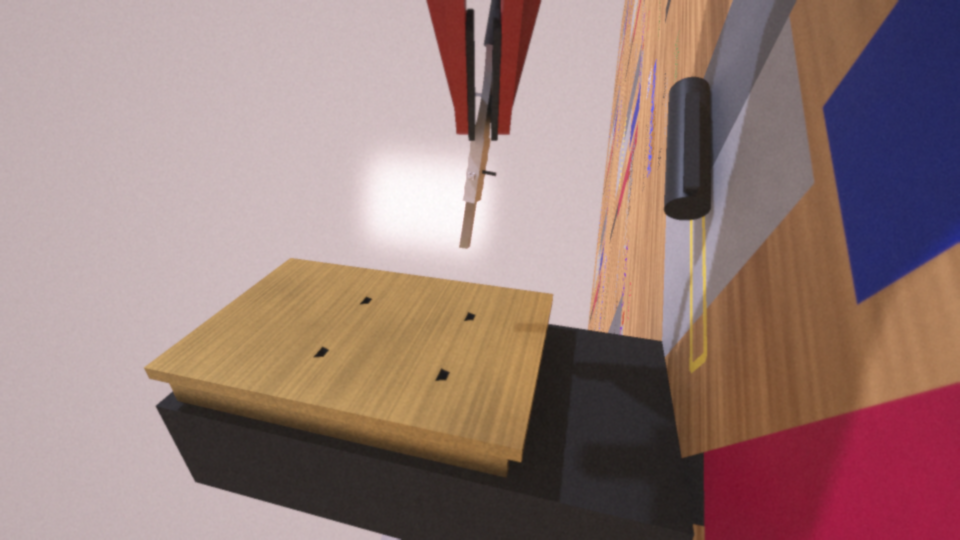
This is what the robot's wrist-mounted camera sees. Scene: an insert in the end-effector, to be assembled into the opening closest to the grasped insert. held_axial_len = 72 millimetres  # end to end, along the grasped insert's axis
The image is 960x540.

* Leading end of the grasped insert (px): [465, 247]
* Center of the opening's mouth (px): [470, 316]
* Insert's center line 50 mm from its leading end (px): [492, 62]
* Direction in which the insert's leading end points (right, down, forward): [-0.15, 0.93, 0.33]
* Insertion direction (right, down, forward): [0.00, 0.87, 0.50]
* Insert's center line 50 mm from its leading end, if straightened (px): [461, 59]
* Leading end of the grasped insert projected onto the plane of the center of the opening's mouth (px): [466, 316]

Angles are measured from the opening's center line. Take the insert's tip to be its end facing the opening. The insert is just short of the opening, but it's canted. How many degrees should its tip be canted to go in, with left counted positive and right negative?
-9°

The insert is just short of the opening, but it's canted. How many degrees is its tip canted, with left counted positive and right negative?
+9°

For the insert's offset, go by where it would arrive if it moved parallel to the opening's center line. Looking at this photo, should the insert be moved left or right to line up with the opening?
It should be moved right.

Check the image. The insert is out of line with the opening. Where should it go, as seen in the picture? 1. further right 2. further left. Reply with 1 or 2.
1

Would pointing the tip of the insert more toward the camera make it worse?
Yes

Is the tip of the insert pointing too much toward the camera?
Yes

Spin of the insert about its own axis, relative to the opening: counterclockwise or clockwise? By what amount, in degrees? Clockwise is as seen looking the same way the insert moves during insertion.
Can't tell exactly from this view: probably between 12° clockwise and 18° counterclockwise. I'd look again from closer, or from another side.
